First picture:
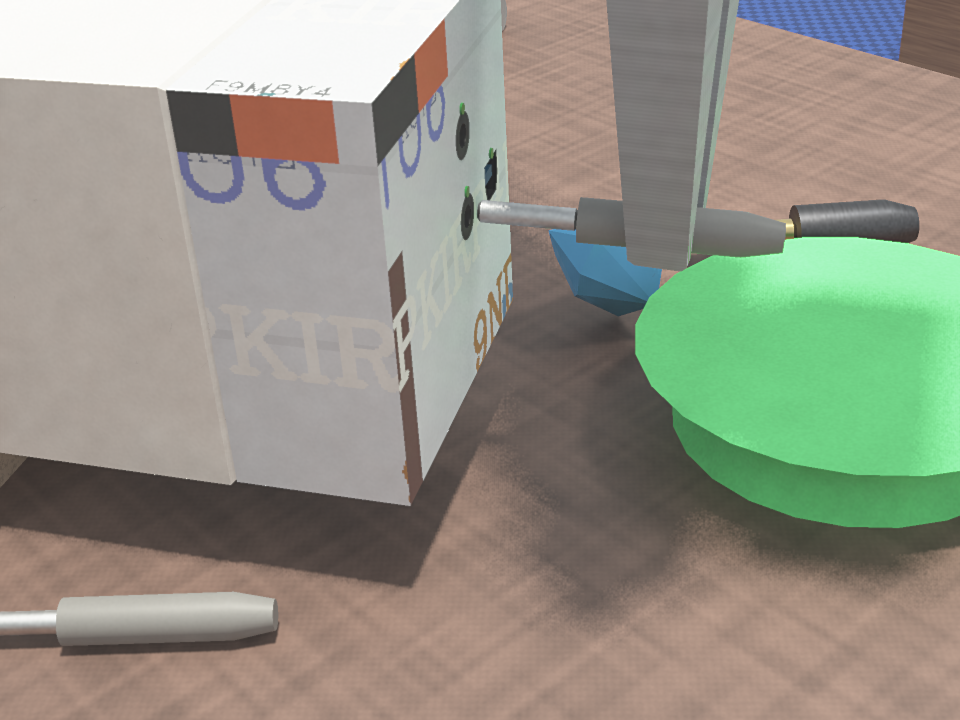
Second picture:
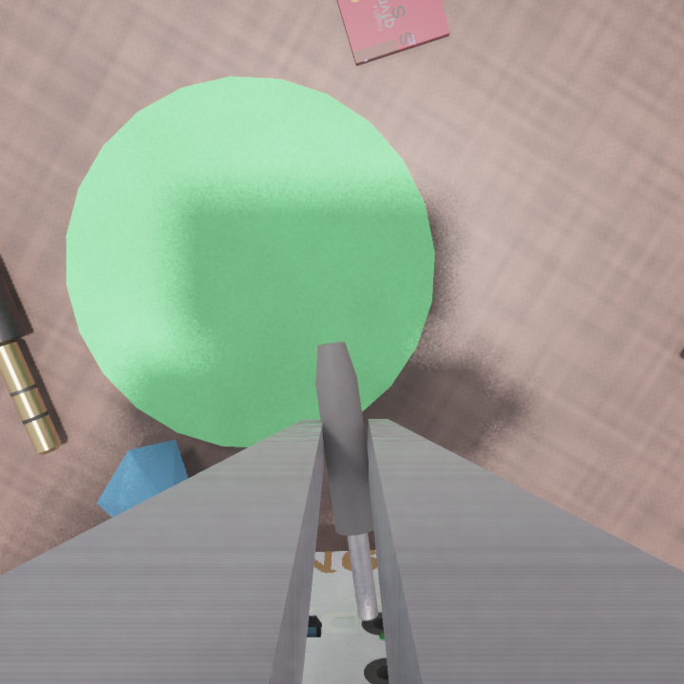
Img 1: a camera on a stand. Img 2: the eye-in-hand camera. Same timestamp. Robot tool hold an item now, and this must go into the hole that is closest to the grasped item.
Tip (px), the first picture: (478, 210)
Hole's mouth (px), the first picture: (467, 216)
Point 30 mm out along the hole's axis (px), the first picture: (635, 230)
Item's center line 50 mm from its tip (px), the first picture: (762, 236)
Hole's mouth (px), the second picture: (383, 623)
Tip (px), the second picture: (368, 617)
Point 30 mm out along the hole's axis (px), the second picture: (378, 474)
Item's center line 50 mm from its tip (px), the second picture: (333, 363)
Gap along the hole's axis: 1.2 mm
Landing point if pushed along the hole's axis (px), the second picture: (368, 623)
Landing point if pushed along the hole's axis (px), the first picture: (471, 210)

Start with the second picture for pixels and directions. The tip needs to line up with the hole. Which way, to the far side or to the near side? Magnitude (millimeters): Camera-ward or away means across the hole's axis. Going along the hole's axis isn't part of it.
Near side, 0.1 mm

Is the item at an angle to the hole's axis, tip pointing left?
No

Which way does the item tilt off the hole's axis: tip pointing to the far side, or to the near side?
Near side

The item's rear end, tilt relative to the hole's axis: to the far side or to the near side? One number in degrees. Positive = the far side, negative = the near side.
3.2
